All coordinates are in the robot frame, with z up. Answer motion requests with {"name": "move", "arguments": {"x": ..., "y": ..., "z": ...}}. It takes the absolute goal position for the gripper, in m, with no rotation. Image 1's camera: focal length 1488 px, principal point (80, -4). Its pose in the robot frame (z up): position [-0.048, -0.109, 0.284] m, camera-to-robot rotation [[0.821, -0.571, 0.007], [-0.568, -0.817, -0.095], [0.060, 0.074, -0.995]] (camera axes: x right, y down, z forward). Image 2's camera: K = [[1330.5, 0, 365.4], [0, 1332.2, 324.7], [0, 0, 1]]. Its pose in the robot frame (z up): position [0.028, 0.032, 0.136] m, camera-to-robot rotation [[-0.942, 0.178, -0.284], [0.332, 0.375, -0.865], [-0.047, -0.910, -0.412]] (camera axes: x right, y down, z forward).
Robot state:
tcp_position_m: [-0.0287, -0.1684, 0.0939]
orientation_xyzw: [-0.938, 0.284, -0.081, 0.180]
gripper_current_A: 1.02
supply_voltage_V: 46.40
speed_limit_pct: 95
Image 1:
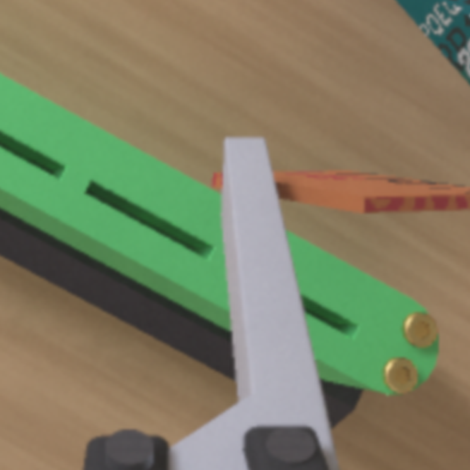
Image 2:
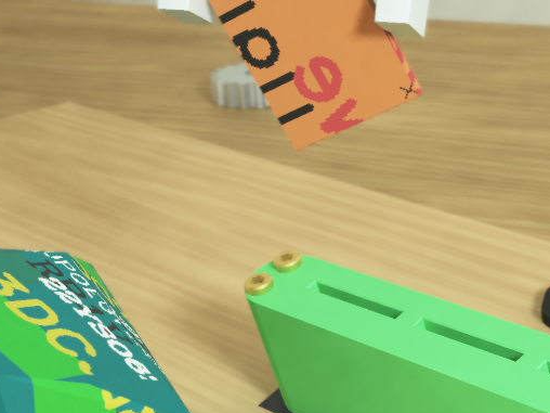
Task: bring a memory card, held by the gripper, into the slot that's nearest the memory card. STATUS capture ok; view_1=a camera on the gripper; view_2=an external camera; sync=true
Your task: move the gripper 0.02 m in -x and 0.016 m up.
{"name": "move", "arguments": {"x": -0.0487, "y": -0.1684, "z": 0.1099}}
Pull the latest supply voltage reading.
46.40 V
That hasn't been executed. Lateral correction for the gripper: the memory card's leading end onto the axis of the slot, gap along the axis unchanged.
{"name": "move", "arguments": {"x": -0.0372, "y": -0.1676, "z": 0.0960}}
